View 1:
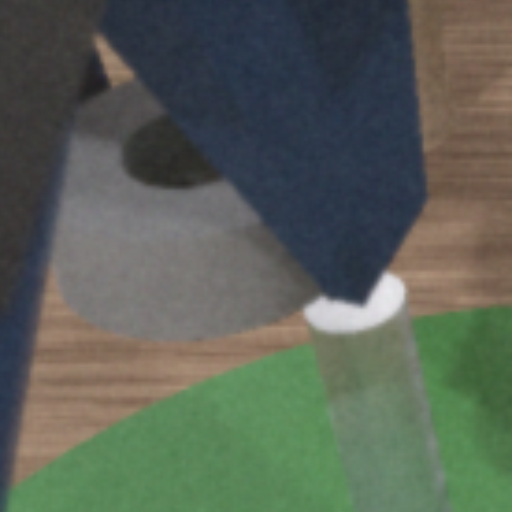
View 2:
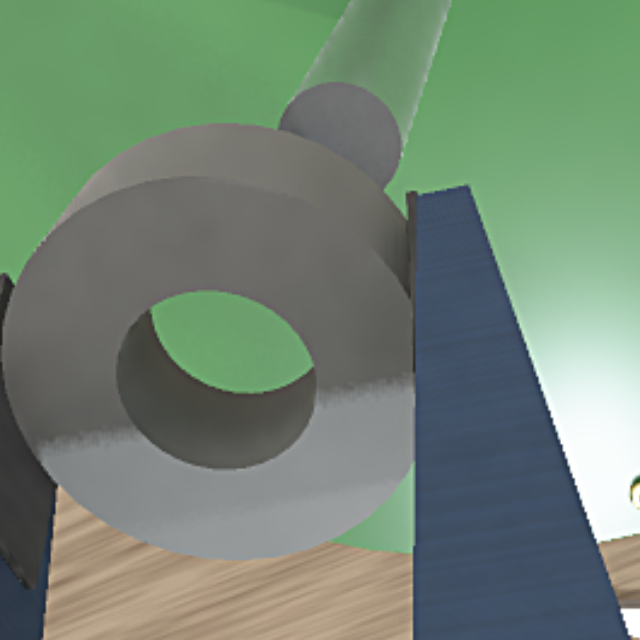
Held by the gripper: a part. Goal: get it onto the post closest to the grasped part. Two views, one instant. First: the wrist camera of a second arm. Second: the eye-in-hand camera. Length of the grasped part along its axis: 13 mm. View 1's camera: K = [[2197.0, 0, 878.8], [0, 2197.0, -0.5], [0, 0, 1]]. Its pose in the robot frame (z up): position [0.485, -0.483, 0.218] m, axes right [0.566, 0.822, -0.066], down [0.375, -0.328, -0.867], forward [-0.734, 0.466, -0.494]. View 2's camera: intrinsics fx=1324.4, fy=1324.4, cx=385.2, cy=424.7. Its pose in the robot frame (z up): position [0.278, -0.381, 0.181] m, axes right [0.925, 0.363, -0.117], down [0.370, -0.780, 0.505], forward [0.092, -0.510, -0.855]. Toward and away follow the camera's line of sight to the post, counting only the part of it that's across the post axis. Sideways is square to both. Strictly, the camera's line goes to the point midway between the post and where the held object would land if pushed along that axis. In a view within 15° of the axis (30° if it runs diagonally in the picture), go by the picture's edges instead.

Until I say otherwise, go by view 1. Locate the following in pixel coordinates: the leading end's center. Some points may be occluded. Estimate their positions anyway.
(216, 243)
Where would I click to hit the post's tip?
(355, 301)
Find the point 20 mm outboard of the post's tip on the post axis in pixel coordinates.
(322, 158)
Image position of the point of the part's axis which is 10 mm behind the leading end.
(201, 170)
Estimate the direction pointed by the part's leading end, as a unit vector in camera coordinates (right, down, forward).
[0.01, 0.86, 0.52]
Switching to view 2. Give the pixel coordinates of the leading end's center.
(241, 312)
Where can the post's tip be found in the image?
(339, 144)
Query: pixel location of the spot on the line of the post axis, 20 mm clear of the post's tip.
(301, 226)
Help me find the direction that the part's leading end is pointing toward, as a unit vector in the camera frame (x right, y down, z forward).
[0.05, -0.50, 0.87]
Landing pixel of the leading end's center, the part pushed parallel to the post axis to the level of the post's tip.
(269, 254)
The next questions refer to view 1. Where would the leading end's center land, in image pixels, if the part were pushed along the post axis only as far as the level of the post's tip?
(241, 335)
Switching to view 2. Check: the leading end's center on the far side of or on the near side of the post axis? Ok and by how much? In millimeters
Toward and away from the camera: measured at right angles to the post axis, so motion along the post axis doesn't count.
13.2 mm to the far side
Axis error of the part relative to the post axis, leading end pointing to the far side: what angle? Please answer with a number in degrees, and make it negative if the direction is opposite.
+2
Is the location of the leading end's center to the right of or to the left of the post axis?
Left
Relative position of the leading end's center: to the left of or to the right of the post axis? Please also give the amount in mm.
1.5 mm left
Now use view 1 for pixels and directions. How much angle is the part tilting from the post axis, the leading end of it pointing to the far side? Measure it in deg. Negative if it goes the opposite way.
+2
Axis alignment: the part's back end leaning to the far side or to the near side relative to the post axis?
Near side
